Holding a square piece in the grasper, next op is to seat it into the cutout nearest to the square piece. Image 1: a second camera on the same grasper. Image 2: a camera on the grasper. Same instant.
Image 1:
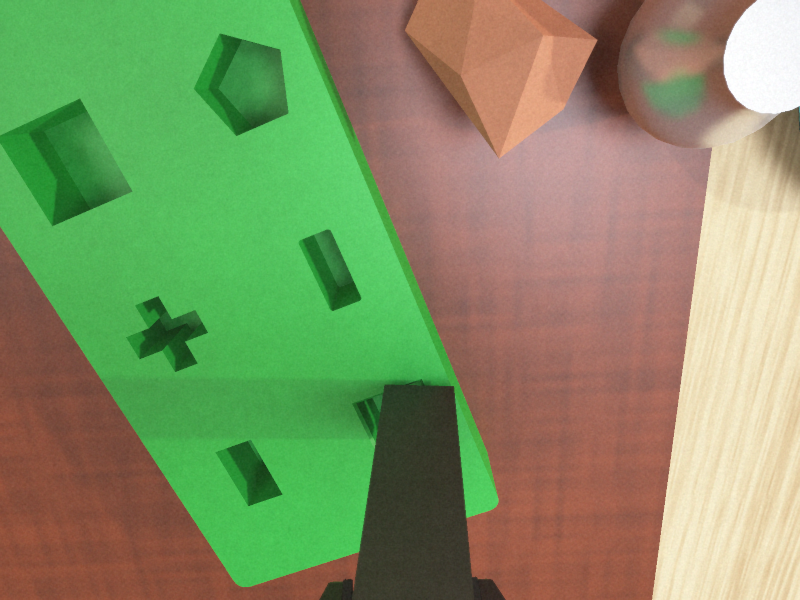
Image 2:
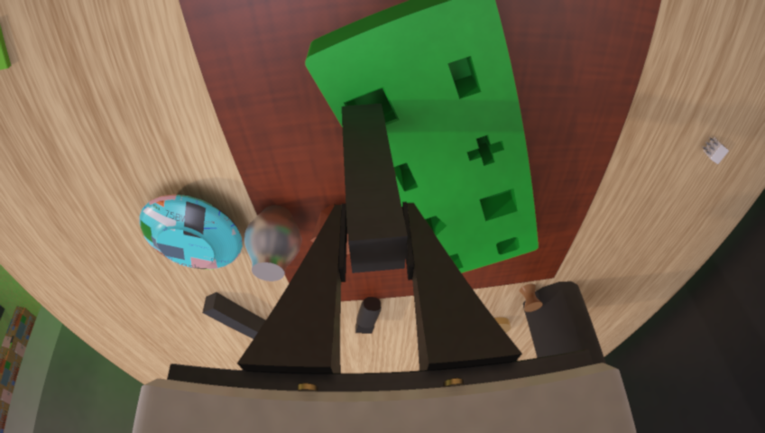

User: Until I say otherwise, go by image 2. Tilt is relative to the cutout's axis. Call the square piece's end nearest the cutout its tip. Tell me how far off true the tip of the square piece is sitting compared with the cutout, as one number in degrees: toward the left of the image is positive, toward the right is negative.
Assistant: 3°
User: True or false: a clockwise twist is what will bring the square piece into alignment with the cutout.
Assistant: False
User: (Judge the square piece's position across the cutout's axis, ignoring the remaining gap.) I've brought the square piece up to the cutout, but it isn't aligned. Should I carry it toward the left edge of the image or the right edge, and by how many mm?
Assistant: The right edge, 5.0 mm
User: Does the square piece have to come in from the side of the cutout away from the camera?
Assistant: Yes
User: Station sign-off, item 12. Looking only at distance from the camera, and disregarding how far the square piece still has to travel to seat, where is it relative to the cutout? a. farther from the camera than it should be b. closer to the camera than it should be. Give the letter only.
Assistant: a
